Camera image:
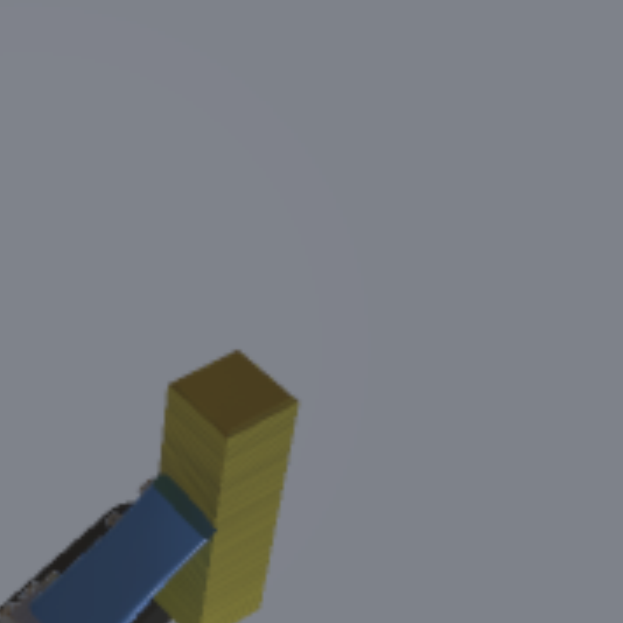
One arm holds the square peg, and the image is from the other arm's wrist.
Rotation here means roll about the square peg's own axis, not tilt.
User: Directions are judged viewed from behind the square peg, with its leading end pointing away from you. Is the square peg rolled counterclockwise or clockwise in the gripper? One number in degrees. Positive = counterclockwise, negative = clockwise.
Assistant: 13.9
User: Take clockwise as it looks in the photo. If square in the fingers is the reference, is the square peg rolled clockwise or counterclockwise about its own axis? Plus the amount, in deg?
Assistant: 13.9 degrees clockwise
